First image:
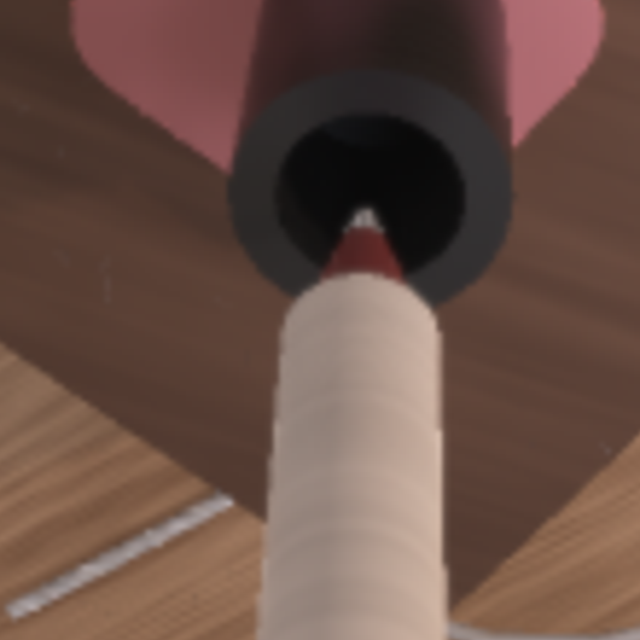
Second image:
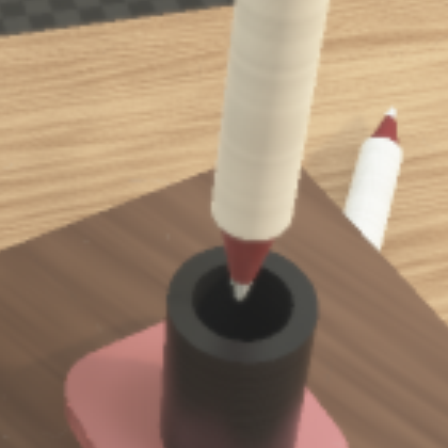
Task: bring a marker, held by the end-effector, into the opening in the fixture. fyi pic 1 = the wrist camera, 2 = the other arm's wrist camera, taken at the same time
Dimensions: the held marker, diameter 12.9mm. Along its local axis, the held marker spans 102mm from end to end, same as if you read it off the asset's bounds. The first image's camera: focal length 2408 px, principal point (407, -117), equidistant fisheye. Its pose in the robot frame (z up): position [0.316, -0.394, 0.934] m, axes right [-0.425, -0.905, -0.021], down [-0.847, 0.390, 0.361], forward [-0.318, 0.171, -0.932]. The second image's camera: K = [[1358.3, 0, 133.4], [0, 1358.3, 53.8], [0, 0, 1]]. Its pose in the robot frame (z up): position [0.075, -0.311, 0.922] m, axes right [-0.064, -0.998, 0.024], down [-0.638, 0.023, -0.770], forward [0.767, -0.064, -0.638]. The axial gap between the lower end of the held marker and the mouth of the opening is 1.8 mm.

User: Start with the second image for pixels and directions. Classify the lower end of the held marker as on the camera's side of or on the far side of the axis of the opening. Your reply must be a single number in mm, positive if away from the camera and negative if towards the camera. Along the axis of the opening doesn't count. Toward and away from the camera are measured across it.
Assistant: -0.7
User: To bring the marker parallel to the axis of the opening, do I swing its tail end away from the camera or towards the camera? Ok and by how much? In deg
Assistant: 0°
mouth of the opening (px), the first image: (370, 198)
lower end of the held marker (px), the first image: (364, 215)
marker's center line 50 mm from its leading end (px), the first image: (353, 551)
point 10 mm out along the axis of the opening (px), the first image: (366, 253)
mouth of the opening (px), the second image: (242, 301)
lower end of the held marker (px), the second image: (239, 296)
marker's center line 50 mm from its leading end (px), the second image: (271, 74)
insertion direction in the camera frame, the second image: [-0.02, 0.77, 0.64]
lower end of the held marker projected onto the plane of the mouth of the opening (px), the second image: (238, 303)
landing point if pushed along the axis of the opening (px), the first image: (365, 206)
